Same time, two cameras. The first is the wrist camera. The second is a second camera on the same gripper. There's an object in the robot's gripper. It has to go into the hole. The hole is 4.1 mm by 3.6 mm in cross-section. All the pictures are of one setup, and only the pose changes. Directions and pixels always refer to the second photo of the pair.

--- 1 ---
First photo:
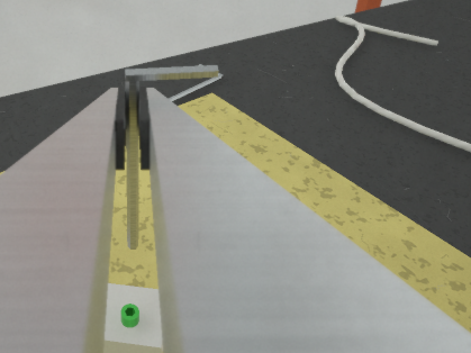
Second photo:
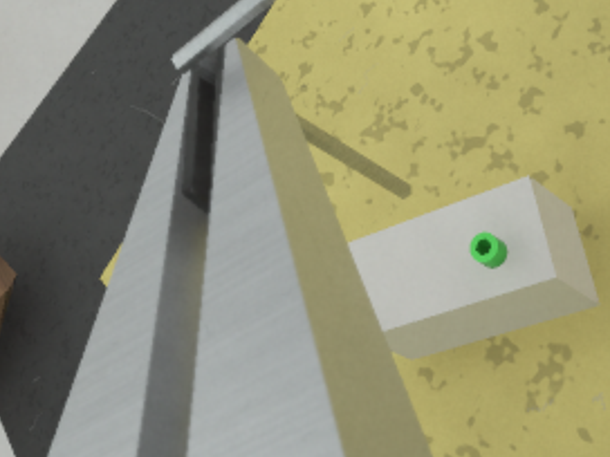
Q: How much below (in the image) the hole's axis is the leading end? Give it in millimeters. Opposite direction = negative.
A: -1.3
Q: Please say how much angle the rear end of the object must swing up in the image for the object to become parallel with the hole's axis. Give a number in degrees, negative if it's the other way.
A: 0
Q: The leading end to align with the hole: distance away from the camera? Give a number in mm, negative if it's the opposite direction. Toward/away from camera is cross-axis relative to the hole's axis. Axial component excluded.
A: 0.1
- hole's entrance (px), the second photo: (483, 247)
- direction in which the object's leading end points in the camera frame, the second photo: [0.65, 0.45, 0.61]

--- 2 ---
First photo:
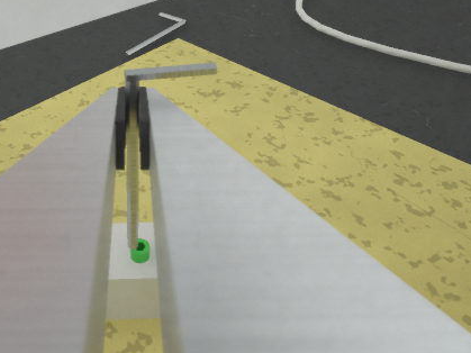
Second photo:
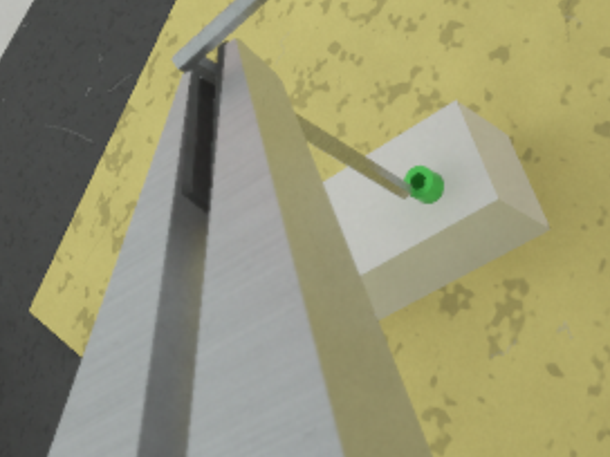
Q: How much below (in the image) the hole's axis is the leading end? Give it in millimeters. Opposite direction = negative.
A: 3.0
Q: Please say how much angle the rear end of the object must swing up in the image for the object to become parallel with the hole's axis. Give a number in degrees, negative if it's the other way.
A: -2
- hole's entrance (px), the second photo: (417, 181)
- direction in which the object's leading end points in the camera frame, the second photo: [0.65, 0.45, 0.61]
